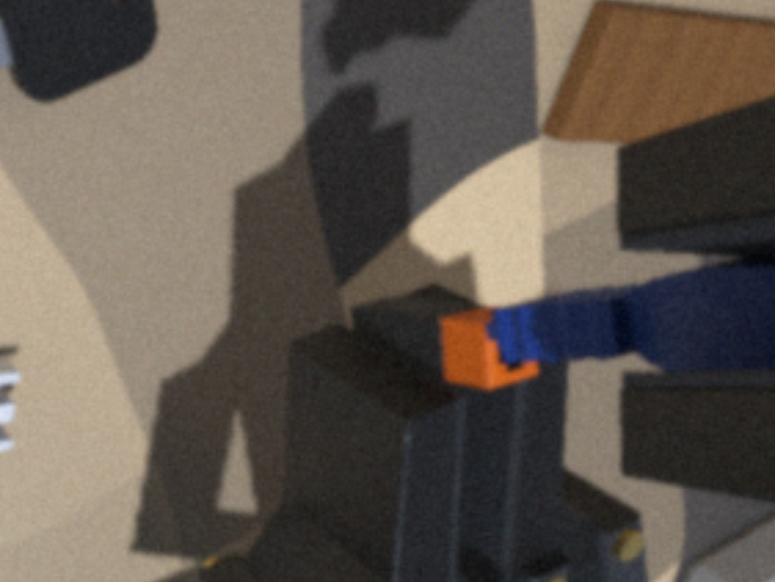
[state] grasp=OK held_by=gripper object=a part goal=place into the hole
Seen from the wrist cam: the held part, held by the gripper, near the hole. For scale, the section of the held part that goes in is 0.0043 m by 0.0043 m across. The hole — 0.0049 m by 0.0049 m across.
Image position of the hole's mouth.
(514, 350)
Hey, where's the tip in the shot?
(500, 328)
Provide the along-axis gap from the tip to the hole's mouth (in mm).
6 mm
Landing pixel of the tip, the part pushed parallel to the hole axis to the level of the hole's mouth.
(458, 322)
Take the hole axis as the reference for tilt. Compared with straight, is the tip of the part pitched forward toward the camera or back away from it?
The tip is pitched back away from the camera.
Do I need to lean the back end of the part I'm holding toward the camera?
No.
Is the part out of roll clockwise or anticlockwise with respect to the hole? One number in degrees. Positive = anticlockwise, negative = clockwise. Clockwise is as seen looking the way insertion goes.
-1
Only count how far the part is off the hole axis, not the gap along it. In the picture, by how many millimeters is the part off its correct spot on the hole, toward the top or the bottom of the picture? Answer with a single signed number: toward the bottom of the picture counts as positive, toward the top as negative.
-2 mm
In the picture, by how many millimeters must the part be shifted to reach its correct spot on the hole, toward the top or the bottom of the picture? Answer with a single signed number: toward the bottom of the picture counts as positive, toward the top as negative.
+2 mm
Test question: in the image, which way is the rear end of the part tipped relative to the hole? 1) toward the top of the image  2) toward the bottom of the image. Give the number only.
1
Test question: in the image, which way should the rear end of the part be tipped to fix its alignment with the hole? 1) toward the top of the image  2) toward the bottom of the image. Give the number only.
2
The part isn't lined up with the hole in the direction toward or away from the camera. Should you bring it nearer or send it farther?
Farther
